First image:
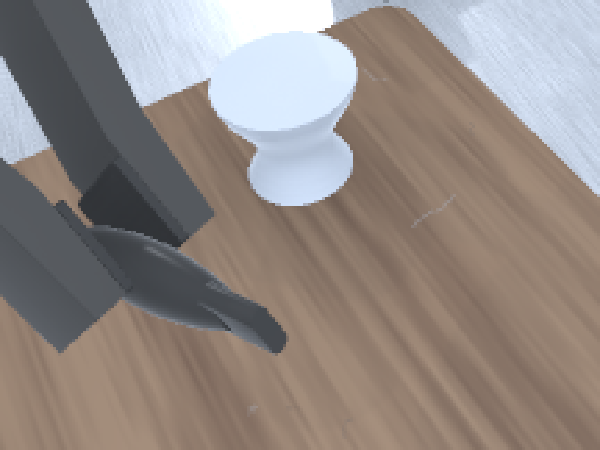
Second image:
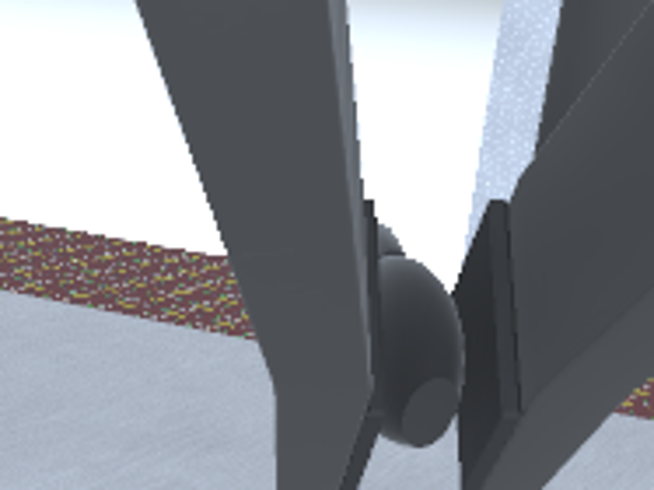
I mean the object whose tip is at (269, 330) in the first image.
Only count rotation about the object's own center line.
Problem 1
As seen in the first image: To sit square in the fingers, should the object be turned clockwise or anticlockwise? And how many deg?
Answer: Clockwise, 19 degrees
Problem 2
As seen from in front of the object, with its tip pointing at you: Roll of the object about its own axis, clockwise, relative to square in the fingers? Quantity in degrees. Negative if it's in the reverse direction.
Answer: -19
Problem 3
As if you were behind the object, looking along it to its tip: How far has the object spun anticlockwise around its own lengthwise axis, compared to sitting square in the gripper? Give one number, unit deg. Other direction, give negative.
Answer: -19
